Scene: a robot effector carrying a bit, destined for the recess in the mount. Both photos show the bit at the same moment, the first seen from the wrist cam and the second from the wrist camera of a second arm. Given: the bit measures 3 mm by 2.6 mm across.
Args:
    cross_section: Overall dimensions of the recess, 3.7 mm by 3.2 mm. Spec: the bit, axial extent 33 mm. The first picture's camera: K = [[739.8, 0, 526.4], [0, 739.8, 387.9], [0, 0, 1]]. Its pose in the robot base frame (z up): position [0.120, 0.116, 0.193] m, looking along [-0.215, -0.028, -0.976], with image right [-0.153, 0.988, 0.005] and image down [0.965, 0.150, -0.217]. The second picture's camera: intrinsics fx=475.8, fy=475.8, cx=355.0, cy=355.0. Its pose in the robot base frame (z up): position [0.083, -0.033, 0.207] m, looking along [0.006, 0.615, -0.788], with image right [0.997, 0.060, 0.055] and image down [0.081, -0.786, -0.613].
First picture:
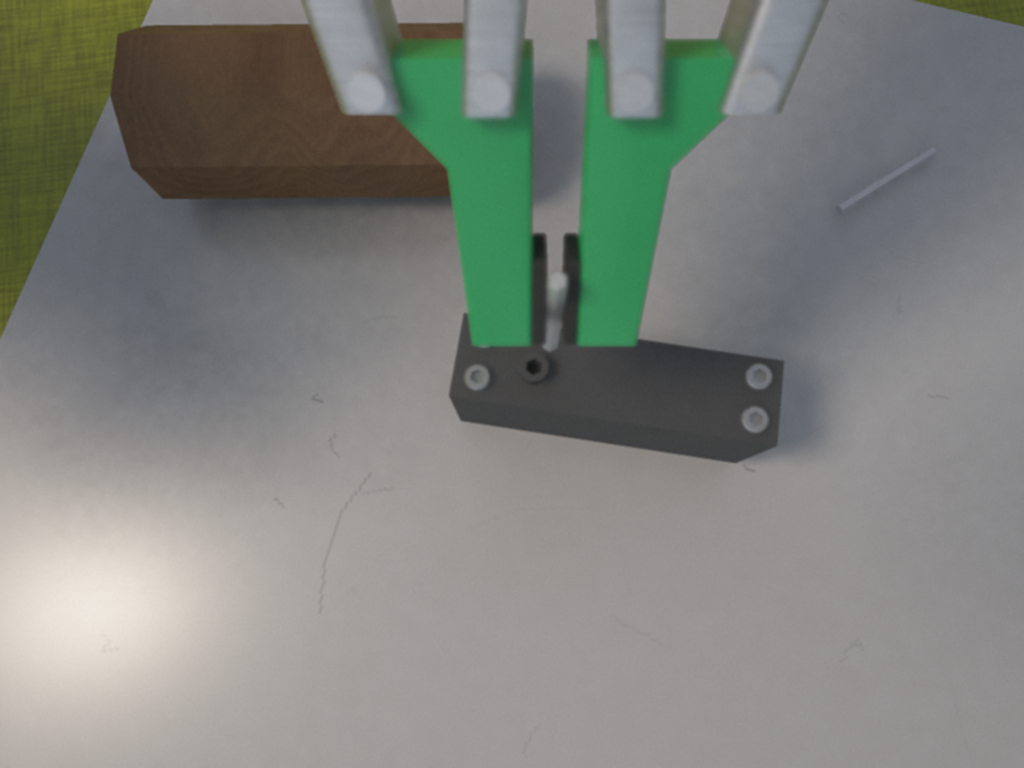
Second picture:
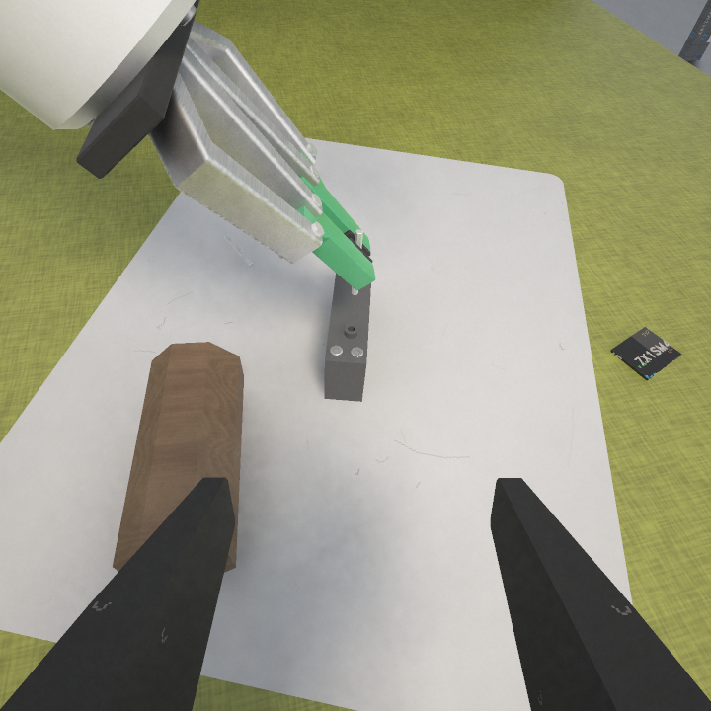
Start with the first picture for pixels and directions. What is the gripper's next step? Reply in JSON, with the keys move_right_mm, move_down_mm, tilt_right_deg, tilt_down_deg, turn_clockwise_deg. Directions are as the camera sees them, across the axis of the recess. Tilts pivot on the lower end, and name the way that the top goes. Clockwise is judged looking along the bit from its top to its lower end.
{"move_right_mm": -2.7, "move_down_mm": -0.8, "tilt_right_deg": 0, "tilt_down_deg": 0, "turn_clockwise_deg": 9}
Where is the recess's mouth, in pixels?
x=533, y=366
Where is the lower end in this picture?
x=549, y=344
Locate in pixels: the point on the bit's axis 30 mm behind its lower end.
x=557, y=287
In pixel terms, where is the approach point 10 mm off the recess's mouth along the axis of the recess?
x=534, y=354
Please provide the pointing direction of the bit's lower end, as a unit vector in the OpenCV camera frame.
[0.00, 0.22, 0.98]
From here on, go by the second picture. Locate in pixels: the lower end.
x=354, y=293
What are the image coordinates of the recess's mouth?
x=351, y=328
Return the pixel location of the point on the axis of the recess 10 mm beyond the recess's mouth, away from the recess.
x=352, y=314
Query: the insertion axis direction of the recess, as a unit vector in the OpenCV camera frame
[-0.05, 0.61, 0.79]
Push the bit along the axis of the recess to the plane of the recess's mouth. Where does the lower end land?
x=352, y=324
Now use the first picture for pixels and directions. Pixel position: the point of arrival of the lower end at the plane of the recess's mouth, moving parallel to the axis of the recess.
x=546, y=370
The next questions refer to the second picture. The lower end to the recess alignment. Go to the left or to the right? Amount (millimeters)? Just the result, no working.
Left, 0.4 mm
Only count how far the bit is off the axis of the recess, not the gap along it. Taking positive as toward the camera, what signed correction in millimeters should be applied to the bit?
+2.8 mm
